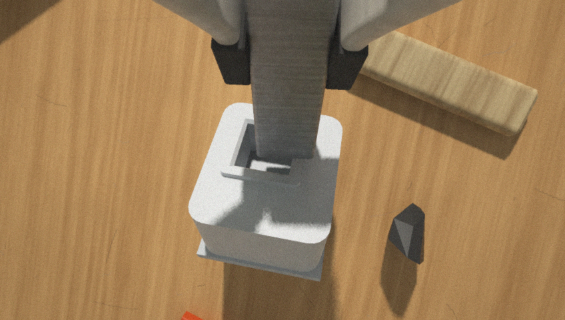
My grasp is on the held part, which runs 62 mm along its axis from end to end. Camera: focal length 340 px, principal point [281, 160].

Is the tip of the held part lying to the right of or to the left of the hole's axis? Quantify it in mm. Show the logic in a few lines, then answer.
Tip at [286, 135], hole at [267, 145]
Gap along the axis ≈ 5.9 mm
Pushed straight in, it lands at [285, 144]
Its miss has a component of 18.5 px to the right
Scale that way ≈ 2.66 px/mm
Offset = 18.5 / 2.66 = 7.0 mm
Final answer: right, 7.0 mm

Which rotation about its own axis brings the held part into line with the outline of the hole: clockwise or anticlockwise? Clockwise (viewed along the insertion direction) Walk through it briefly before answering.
Across its tip, its midline runs from [258, 134] to [313, 136]
Matched to the hole, that would run from [259, 130] to [313, 139]
So it's rolled about 9° anticlockwise
Final answer: clockwise
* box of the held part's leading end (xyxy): [256, 113, 314, 159]
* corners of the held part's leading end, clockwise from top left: [260, 113], [313, 115], [314, 159], [256, 157]
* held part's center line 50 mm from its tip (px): [291, 7]
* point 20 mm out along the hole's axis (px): [265, 110]
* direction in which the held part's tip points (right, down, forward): [-0.01, 0.55, 0.83]
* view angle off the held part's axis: 38 deg
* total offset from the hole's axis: 7.0 mm
